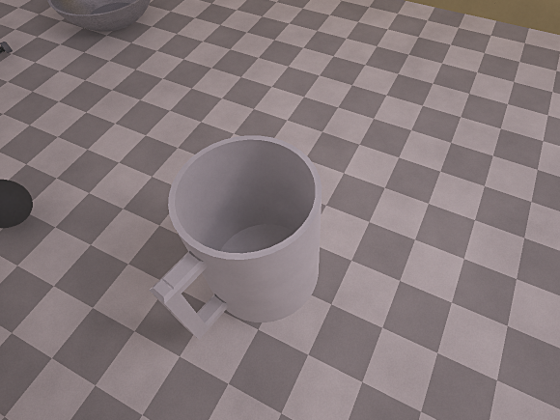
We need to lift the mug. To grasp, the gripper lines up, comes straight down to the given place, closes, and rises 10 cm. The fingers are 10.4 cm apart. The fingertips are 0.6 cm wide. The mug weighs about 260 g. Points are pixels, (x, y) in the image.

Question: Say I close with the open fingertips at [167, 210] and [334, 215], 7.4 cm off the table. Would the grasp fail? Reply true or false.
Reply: false
